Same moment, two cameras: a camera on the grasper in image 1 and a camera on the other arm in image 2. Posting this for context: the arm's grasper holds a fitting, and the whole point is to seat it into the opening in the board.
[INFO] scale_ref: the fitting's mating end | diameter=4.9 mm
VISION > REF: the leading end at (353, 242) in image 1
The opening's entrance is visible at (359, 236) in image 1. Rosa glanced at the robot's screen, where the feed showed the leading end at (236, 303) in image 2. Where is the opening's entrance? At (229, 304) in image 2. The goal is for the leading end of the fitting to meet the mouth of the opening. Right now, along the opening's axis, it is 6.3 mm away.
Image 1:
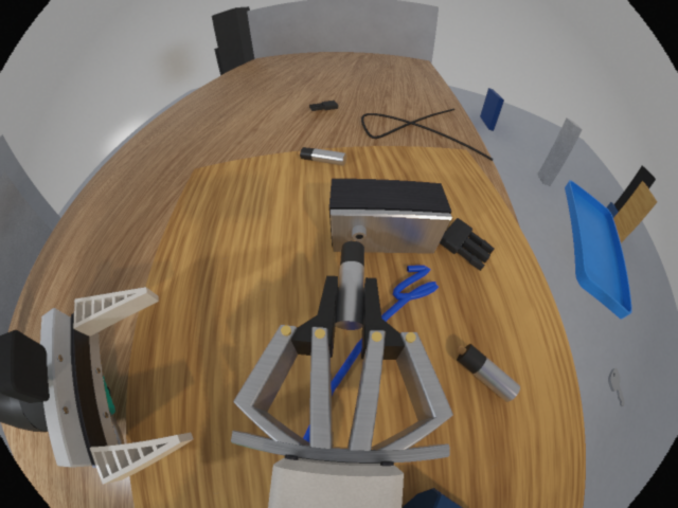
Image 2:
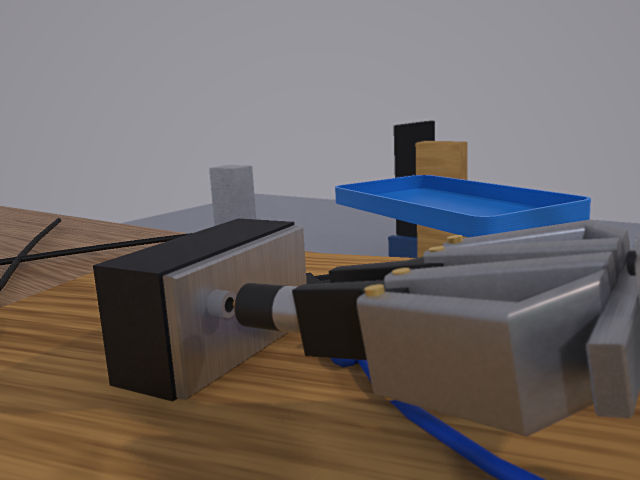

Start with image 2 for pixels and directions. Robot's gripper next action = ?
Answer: Tilt the fitting's tail end 3.2° farther from the camera, pivoting on its leading end. Shift the fitting 1 mm down in the image and 5 mm farther from the camera. Then slide it straight in.
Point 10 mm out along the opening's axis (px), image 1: (359, 249)
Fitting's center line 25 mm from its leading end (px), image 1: (351, 275)
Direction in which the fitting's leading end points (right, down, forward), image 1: [0.07, -0.80, 0.59]
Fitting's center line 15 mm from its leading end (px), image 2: (273, 307)
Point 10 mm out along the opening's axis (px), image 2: (253, 308)
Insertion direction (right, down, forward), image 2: [-0.87, -0.07, 0.49]
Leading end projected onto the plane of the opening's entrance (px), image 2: (221, 301)
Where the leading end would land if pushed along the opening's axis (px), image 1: (353, 234)
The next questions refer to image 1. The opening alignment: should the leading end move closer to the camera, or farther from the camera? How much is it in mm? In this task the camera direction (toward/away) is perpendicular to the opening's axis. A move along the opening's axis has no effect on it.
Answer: 3 mm farther
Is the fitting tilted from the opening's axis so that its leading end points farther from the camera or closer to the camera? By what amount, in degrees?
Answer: 2.9° farther
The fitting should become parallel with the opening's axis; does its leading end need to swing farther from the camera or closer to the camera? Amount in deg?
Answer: 2.9° closer
